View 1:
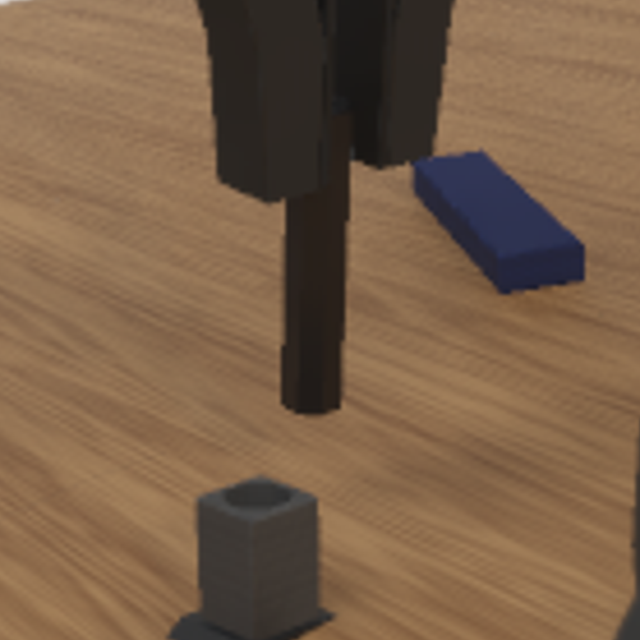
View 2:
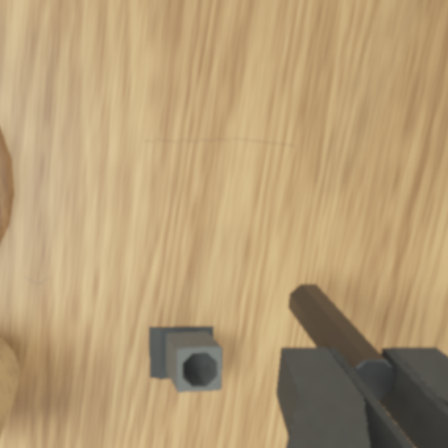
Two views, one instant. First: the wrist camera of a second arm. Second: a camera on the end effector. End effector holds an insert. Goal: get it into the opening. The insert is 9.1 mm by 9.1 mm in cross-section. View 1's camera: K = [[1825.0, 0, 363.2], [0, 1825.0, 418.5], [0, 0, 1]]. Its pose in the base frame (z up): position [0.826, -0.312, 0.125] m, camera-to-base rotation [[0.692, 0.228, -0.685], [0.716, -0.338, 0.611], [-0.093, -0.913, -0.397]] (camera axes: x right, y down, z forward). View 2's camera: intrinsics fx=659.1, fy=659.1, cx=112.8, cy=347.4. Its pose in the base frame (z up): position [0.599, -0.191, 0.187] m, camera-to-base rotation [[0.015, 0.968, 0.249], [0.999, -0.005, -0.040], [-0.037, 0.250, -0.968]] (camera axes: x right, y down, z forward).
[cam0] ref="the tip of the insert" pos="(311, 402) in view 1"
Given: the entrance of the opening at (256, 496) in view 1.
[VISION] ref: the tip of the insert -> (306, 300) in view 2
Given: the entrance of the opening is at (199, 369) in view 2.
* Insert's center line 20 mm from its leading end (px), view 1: (315, 282)
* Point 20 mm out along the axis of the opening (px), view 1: (252, 354)
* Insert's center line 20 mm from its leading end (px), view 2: (329, 328)
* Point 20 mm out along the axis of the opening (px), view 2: (217, 393)
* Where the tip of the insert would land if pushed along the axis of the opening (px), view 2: (302, 298)
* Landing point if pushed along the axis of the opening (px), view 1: (311, 419)
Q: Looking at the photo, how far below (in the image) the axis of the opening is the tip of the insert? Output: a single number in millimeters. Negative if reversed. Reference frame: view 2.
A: -18.8
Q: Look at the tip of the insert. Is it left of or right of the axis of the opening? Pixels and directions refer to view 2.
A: Right
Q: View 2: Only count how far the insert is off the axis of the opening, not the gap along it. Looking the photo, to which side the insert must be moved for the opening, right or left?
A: Left
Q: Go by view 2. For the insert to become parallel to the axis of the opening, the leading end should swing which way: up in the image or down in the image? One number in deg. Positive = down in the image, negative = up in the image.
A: 9
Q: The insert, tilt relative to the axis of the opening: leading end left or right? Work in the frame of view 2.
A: Right
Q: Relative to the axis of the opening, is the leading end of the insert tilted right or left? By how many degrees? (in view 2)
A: 4° right
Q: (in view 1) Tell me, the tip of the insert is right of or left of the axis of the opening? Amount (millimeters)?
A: 8.2 mm right
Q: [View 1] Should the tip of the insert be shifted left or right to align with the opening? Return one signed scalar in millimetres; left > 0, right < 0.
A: 8.2
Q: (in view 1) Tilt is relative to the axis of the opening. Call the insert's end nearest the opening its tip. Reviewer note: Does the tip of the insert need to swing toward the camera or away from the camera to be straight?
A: The tip needs to swing 10° toward the camera.
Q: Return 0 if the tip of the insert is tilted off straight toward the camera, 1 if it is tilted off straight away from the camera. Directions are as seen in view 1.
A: 1
